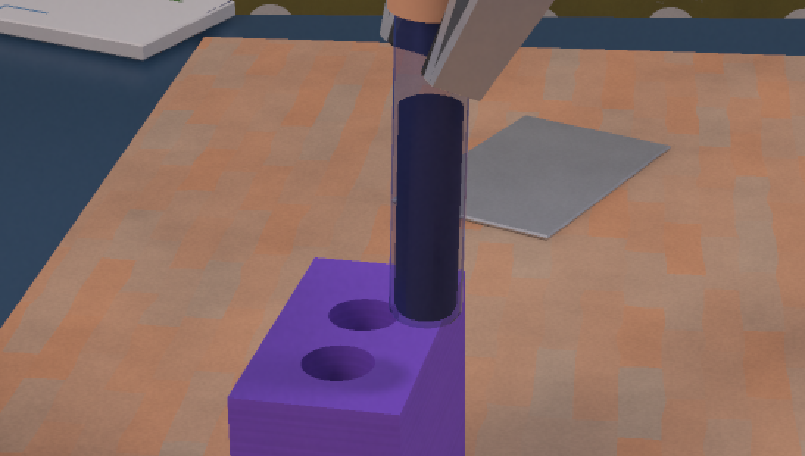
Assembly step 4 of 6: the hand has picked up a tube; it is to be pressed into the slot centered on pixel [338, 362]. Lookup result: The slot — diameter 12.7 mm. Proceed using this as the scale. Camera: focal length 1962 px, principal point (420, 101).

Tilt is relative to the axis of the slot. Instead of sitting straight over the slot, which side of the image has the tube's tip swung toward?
Left
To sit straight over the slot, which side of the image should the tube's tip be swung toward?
Right
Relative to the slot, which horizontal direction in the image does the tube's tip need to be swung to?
Right
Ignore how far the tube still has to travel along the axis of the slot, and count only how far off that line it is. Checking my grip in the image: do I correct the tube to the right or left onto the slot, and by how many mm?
Left, 15 mm
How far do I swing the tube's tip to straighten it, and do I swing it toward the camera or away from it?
2°, toward the camera
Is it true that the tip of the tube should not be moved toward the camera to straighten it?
No
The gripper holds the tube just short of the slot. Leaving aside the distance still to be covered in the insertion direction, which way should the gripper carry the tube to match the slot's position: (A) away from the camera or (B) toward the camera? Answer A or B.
A
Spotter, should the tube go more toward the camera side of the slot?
No
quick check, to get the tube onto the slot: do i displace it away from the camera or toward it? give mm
away from the camera, 5 mm
